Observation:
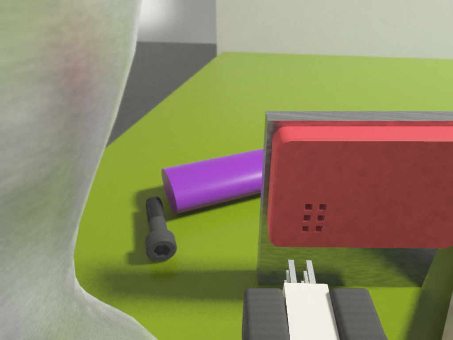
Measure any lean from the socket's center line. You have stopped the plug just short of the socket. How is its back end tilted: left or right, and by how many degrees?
Left, 4°
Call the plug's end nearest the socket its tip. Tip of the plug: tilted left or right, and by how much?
Right by 4°
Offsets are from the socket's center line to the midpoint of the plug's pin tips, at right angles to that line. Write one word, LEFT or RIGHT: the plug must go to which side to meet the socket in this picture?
RIGHT
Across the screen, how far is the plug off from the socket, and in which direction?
10.0 mm to the left
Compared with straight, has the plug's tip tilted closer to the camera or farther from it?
Closer to the camera.
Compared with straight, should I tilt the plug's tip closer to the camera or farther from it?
Farther from the camera.
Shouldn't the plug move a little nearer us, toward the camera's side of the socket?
No
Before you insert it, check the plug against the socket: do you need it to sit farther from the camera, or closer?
Farther
